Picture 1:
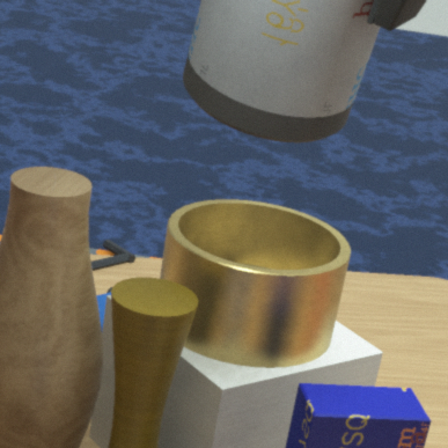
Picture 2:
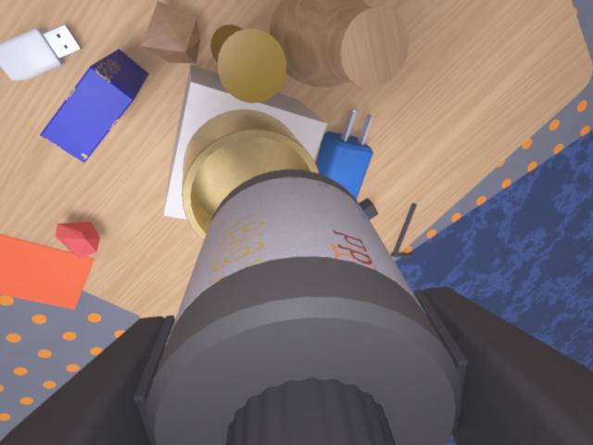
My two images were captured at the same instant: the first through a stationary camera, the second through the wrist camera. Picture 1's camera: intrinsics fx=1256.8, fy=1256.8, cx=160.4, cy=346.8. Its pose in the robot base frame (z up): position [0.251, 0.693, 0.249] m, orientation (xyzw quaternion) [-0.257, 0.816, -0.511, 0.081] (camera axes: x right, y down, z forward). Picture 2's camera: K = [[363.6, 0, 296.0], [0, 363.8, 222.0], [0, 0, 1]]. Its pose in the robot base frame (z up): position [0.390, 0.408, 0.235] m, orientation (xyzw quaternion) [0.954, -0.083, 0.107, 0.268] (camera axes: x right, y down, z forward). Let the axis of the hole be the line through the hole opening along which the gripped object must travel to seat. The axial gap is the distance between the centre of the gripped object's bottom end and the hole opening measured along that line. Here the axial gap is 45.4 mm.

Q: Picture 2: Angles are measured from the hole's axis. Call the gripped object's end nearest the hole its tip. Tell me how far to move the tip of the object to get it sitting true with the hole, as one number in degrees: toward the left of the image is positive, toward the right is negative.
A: 9°

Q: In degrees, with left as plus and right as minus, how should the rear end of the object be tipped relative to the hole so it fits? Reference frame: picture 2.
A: -9°

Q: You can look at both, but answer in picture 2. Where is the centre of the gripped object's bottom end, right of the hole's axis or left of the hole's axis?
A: right

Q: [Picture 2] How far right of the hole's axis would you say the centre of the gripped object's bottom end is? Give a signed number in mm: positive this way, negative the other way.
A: 5.8

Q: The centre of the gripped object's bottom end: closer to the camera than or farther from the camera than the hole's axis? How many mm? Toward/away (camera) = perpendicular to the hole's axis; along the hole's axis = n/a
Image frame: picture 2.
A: 2.8 mm closer

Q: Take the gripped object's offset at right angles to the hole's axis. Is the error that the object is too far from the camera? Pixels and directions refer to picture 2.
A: No

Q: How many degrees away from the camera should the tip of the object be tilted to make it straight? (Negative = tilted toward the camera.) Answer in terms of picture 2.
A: -9°

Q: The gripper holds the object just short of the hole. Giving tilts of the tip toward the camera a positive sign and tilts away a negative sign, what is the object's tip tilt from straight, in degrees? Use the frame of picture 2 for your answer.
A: -9°
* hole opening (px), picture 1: (259, 234)
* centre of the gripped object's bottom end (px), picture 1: (263, 100)
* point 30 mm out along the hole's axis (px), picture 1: (275, 148)
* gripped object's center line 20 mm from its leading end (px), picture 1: (281, 42)
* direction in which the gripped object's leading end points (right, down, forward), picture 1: [-0.21, 0.76, 0.62]
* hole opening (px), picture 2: (254, 198)
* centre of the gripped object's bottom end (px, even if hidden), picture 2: (289, 245)
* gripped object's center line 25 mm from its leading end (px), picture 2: (293, 289)
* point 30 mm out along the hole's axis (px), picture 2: (267, 233)
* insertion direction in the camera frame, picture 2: [-0.25, -0.49, 0.83]
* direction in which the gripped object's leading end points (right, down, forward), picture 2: [-0.06, -0.42, 0.91]
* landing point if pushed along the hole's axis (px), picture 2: (265, 188)
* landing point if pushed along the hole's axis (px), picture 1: (240, 232)

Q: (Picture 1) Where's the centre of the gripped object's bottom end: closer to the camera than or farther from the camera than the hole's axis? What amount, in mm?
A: 1.4 mm closer

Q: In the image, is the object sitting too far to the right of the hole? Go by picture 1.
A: No

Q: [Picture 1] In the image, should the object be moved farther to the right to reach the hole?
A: Yes
